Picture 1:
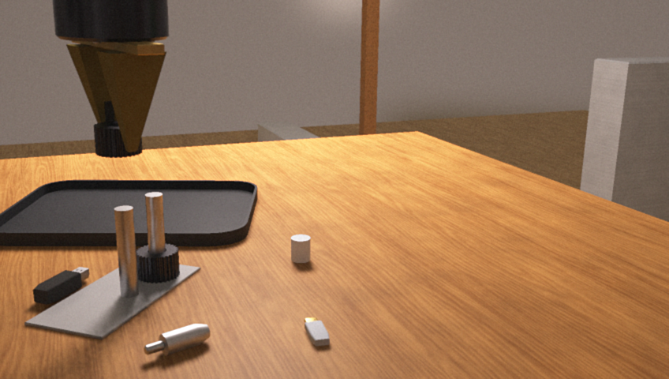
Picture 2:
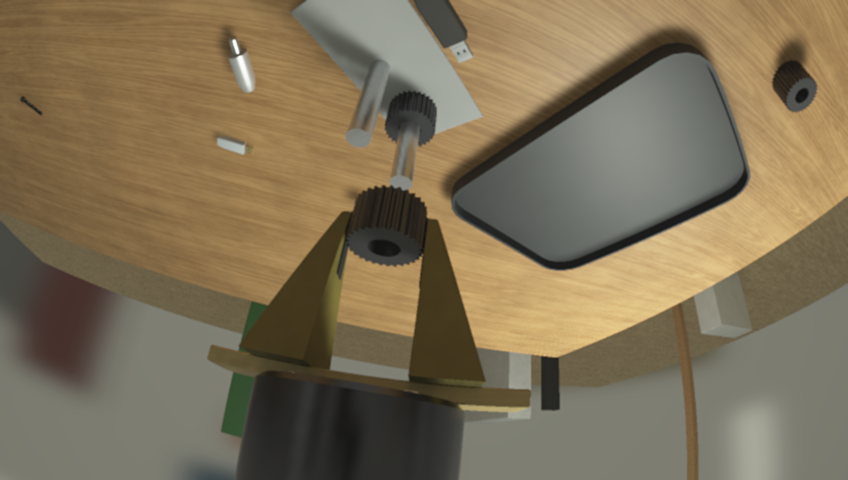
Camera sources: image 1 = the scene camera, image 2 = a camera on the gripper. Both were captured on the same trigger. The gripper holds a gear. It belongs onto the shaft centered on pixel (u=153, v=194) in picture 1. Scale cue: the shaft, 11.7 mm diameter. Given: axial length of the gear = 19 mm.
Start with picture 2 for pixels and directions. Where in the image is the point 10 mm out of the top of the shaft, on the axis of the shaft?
(398, 198)

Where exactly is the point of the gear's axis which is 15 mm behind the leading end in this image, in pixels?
(385, 239)

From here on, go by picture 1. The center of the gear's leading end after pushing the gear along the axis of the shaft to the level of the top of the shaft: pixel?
(122, 199)

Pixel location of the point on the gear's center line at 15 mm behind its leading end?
(117, 130)

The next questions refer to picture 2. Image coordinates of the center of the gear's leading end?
(391, 208)

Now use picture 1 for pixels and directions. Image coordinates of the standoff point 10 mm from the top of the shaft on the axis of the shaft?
(152, 180)

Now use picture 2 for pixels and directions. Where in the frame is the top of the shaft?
(400, 183)

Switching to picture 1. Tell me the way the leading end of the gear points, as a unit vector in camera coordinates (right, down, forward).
[-0.02, 0.96, 0.28]

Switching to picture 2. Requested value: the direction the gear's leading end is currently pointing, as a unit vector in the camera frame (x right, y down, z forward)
[0.11, -0.84, 0.53]

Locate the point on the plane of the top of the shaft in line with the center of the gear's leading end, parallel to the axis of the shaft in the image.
(401, 152)

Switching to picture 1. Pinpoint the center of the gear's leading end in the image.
(119, 152)

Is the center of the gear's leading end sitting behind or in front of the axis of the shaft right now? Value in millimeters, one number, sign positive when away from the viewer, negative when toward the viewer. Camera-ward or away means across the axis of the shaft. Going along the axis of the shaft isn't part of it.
-8.0

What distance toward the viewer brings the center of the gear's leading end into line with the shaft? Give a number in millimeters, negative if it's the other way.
-8.0
